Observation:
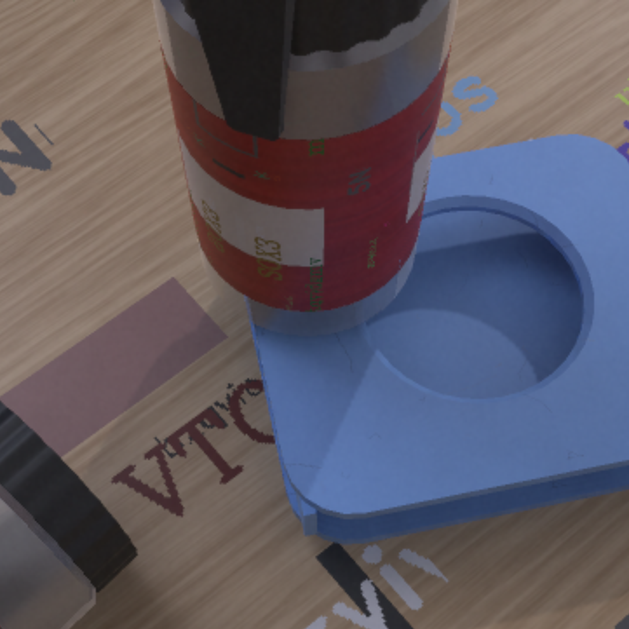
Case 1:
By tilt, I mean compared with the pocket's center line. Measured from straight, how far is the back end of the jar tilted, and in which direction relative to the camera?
3°, toward the camera

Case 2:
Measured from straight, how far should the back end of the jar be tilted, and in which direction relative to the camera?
3°, away from the camera

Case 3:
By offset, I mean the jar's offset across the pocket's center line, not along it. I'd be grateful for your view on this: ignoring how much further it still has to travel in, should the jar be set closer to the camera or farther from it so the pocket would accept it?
closer

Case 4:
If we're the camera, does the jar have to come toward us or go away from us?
toward us

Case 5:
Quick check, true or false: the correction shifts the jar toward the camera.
True

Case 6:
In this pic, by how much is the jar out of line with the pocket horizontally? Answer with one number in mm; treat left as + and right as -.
+41.0 mm

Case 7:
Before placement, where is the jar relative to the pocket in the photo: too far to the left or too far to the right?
It's too far to the left.

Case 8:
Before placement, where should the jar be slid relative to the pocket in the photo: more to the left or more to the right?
It should be slid more to the right.
